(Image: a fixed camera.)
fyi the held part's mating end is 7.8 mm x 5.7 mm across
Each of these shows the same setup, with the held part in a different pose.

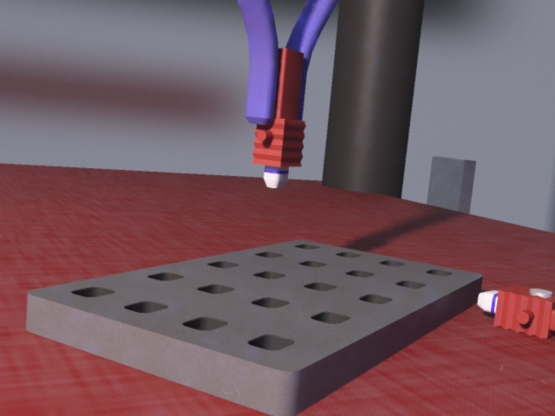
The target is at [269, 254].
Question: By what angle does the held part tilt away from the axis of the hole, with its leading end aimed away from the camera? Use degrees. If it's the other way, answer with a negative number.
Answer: 0

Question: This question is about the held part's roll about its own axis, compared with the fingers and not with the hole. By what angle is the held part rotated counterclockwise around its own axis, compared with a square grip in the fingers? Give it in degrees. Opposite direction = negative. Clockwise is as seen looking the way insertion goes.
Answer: 0

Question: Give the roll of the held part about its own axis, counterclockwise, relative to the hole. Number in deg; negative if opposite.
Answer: 0

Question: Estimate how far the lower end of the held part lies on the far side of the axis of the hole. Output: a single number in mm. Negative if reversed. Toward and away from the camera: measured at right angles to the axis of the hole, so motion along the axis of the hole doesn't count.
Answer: 0

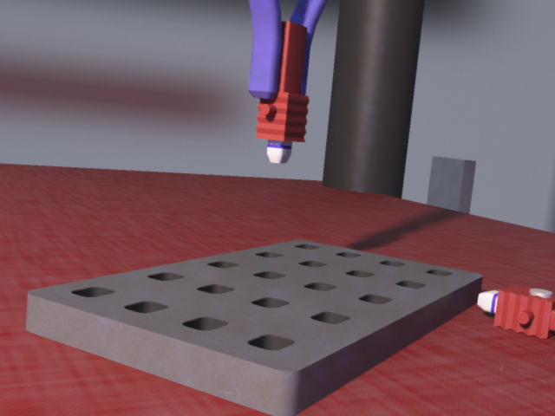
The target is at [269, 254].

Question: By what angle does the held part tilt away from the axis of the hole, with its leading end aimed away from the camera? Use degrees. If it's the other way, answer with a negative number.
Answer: 0

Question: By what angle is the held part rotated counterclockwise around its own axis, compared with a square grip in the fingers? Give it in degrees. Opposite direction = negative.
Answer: 0

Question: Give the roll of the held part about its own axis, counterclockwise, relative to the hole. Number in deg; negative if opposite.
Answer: 0

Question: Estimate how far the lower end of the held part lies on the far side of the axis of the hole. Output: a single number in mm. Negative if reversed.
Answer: 0

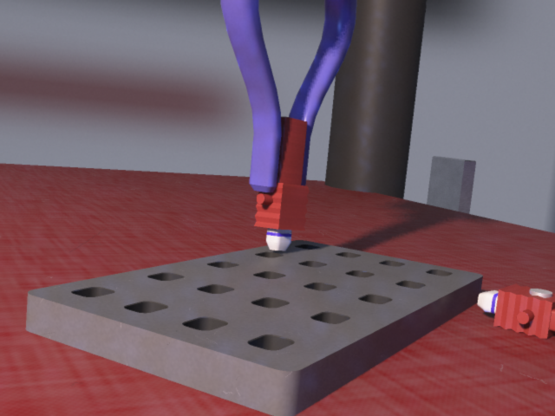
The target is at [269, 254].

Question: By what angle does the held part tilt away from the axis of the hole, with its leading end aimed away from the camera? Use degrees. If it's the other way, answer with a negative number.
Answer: -6

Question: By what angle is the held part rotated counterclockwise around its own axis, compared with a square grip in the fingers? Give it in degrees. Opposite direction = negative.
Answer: -10

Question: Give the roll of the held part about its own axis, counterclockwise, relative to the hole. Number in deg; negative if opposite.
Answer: -11

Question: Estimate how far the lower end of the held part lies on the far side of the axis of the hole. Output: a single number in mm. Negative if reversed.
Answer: +4

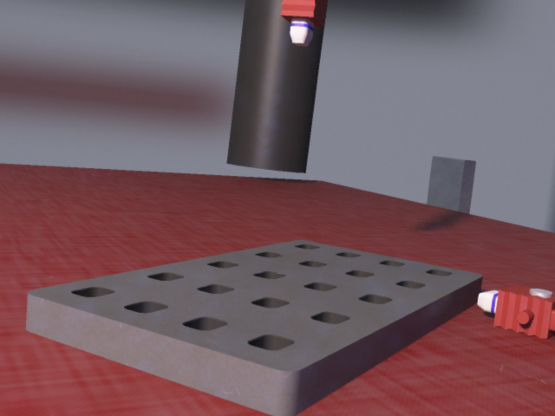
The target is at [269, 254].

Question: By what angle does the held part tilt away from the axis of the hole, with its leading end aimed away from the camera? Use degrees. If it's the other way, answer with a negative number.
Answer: -3

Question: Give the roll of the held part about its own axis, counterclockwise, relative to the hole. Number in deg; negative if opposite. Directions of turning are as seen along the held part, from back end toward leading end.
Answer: +13

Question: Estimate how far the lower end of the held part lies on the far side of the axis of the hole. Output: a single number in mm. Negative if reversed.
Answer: -2

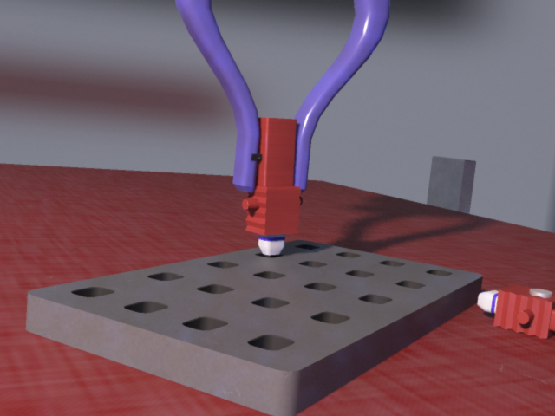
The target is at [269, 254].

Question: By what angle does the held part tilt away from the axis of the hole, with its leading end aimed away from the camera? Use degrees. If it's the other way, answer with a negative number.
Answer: 0

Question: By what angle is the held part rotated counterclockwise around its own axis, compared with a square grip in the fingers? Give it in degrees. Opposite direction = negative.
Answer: +9

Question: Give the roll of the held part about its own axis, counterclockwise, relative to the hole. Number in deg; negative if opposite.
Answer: -23

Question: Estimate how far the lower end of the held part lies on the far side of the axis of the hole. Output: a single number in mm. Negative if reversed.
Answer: -2

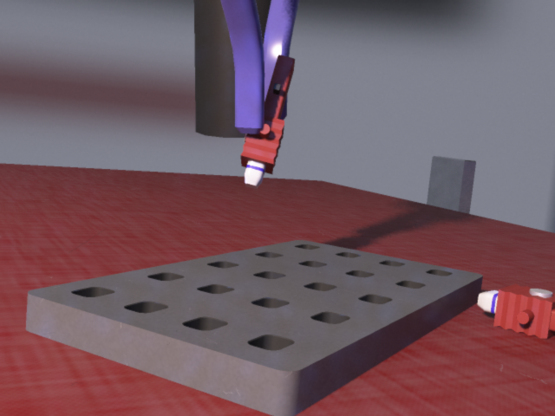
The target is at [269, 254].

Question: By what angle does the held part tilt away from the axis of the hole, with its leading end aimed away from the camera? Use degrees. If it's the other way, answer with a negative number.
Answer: -18

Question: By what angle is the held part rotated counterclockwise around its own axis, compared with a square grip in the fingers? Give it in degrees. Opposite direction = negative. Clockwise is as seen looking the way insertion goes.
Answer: +11

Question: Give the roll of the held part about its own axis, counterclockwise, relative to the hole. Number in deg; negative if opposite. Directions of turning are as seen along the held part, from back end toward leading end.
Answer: +29

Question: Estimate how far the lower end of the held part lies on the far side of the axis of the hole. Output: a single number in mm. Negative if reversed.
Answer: 0

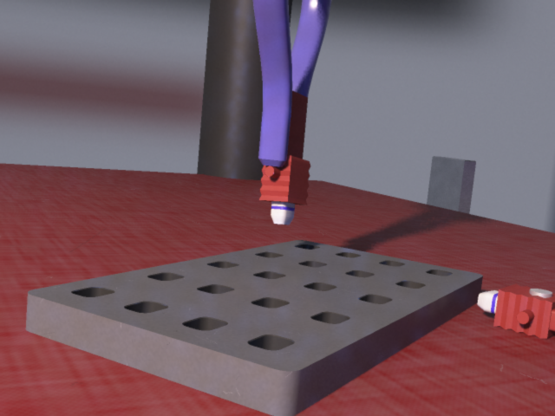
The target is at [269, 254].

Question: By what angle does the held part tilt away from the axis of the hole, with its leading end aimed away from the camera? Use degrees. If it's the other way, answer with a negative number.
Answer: -9

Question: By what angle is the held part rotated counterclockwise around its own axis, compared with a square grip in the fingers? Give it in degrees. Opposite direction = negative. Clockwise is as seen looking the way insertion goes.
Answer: -16

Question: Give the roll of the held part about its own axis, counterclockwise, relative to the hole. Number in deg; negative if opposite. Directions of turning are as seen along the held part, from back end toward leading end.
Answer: +1

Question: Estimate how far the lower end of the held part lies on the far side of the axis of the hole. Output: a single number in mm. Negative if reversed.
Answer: +5

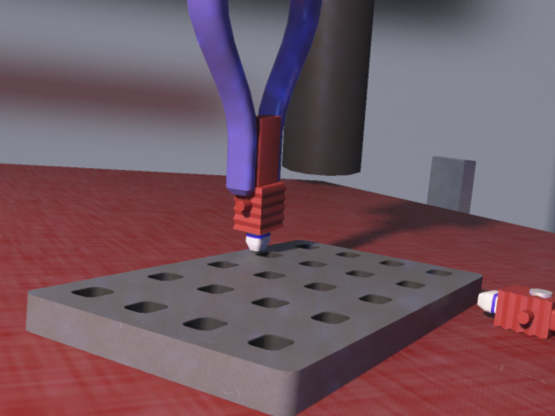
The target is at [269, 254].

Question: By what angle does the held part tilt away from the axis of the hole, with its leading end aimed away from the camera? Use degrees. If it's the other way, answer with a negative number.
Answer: +7

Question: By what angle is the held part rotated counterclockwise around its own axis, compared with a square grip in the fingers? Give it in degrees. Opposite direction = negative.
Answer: -7

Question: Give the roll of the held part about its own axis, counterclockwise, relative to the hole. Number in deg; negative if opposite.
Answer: -2

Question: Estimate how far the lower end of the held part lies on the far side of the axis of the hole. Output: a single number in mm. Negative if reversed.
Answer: +2
